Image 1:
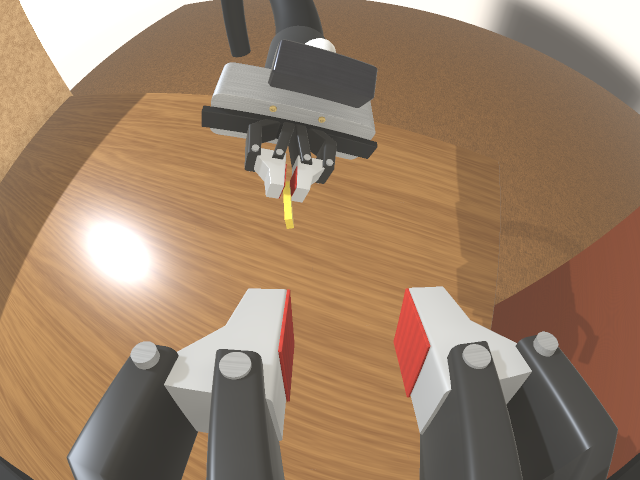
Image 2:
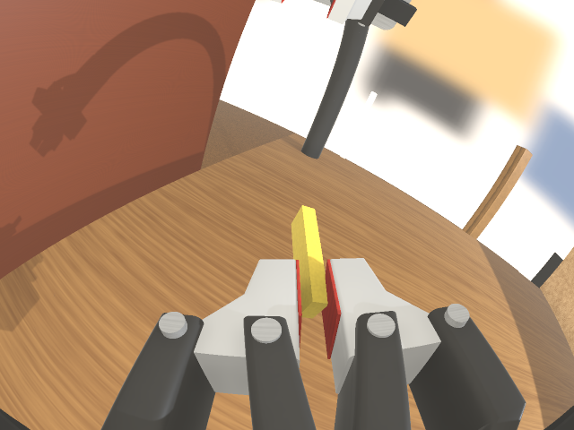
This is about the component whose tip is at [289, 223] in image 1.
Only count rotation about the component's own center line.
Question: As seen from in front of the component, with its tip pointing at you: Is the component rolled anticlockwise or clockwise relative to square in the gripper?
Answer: Anticlockwise
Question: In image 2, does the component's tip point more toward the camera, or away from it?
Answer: Away
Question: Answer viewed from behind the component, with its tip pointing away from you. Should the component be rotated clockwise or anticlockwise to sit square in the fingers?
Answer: Anticlockwise
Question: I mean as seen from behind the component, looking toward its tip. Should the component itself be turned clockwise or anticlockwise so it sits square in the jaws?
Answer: Anticlockwise
